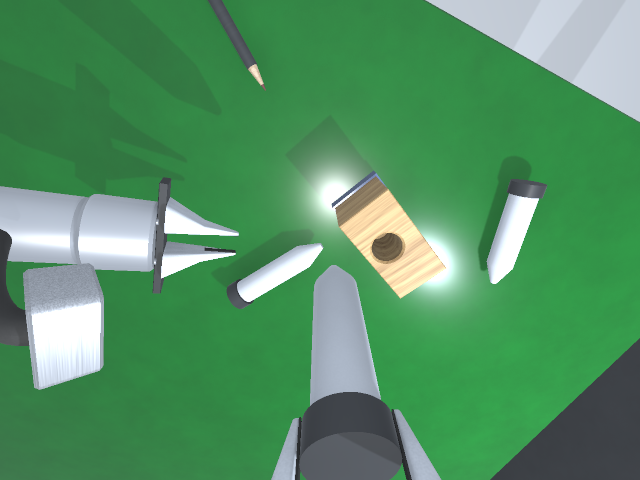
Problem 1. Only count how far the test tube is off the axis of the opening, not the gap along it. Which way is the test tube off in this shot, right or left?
It's off to the left.
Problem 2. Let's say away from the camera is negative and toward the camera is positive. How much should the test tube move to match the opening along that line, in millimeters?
-28 mm
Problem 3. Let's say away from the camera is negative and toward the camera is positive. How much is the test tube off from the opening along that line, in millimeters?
+28 mm
